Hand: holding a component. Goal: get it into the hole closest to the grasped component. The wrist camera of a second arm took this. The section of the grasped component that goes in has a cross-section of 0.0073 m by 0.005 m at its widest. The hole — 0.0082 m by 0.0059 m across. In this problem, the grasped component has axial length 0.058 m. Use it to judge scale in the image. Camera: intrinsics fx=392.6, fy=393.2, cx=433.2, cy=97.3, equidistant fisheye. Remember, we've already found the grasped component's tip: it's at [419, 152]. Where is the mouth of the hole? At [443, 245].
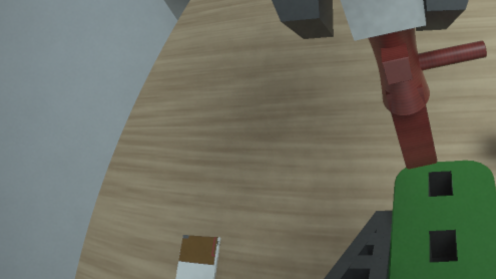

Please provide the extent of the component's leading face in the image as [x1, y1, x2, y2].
[404, 137, 436, 169]

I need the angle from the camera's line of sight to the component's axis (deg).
48 degrees

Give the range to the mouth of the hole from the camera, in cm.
8.5 cm

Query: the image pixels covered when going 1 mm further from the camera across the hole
3.9

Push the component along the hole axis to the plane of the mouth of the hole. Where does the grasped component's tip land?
[430, 246]

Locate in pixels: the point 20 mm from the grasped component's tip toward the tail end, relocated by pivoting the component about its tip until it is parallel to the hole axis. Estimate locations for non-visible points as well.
[408, 42]

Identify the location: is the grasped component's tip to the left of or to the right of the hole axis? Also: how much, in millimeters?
Left, 3 mm

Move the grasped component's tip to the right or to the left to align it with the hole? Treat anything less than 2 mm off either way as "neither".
Right

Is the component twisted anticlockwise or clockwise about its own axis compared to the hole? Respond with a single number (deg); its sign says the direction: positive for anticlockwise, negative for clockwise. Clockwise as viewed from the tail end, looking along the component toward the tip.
8

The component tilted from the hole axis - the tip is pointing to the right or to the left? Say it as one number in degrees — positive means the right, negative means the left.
6

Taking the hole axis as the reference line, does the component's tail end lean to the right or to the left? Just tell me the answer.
Left
